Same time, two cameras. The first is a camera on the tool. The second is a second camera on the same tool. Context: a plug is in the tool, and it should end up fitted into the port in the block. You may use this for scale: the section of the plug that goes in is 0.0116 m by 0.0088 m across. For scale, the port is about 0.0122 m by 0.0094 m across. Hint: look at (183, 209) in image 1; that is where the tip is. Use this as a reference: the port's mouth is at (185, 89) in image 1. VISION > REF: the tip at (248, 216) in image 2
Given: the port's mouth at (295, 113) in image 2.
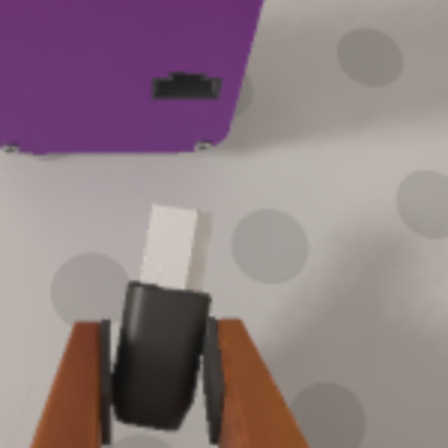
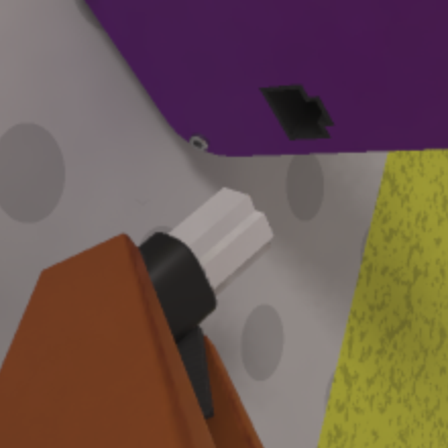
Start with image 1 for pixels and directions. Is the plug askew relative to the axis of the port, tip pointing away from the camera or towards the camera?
Towards
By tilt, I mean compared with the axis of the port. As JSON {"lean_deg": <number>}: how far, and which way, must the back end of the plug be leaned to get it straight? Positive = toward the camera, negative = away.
{"lean_deg": 18}
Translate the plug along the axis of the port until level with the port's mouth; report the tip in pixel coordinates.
(177, 82)
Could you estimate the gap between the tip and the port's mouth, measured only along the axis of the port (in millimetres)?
27.5
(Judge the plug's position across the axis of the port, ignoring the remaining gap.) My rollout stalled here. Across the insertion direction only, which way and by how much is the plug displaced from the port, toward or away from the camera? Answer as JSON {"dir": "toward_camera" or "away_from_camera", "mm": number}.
{"dir": "toward_camera", "mm": 2.8}
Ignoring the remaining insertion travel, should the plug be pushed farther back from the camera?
Yes.
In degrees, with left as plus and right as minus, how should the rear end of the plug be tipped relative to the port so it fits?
-12°
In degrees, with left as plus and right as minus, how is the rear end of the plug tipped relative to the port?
+12°
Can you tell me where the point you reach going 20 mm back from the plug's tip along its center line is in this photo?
(165, 313)
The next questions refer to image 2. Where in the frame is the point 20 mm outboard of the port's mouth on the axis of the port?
(256, 191)
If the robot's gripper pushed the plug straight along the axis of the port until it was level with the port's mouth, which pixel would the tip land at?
(303, 105)
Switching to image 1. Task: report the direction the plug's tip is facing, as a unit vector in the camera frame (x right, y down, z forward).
[0.16, -0.99, 0.01]
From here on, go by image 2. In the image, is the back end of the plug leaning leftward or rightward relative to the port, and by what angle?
Leftward, 20°
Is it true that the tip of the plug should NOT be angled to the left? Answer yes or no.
no
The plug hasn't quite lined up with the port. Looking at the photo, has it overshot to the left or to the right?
It has overshot to the right.
